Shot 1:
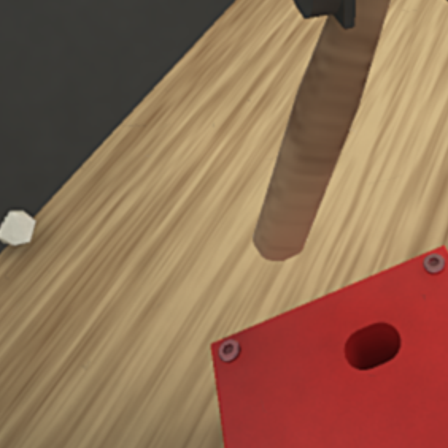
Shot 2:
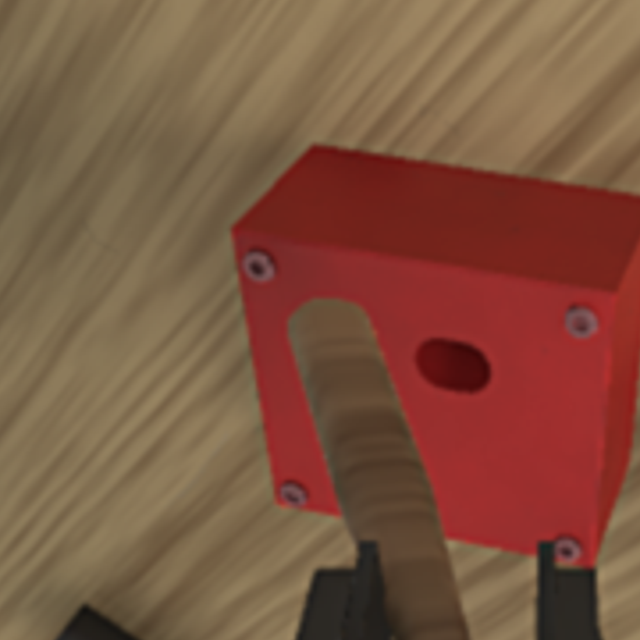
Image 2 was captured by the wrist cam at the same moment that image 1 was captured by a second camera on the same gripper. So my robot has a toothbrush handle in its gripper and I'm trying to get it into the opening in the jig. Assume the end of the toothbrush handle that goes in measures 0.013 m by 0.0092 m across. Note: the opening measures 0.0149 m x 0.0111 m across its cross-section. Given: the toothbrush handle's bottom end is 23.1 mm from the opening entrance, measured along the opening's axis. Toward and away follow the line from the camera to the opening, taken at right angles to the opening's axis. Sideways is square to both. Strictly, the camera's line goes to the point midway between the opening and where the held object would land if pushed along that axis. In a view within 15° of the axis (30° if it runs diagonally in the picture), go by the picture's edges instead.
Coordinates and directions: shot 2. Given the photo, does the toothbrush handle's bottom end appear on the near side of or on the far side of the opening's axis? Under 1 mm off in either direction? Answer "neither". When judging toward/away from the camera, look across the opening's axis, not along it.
Near side
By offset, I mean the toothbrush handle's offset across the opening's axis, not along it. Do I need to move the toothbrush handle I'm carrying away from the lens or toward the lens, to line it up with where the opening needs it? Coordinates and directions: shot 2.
I need to move it away from the lens.
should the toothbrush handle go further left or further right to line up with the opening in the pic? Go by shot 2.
further right
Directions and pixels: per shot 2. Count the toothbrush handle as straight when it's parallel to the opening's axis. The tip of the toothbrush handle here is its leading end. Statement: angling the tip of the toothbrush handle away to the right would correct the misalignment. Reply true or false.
true
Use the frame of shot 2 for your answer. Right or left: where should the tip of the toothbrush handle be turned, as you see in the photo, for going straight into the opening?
right
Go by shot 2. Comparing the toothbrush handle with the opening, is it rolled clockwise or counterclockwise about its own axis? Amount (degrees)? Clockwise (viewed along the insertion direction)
5.2° clockwise
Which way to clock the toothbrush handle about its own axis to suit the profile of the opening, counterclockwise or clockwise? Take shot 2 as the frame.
Counterclockwise
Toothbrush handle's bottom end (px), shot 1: [274, 252]
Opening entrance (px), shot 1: [372, 345]
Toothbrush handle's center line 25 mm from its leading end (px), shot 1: [300, 178]
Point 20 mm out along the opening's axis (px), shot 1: [355, 306]
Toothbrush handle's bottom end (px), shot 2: [324, 313]
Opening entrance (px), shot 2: [452, 366]
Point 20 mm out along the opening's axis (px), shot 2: [417, 427]
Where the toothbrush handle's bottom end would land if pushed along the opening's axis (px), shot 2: [374, 247]
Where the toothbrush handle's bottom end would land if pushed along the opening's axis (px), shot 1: [301, 299]
